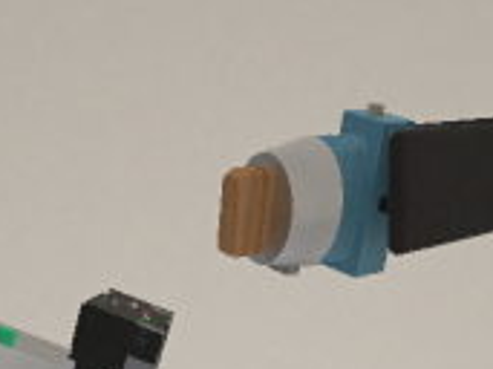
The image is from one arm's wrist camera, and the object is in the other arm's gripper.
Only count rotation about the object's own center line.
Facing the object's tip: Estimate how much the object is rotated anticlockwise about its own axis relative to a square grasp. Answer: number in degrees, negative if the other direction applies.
-15
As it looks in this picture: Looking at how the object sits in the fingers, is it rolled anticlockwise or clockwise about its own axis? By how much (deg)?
Clockwise, 15 deg
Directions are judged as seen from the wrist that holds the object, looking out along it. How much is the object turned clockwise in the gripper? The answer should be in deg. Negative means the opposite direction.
-15
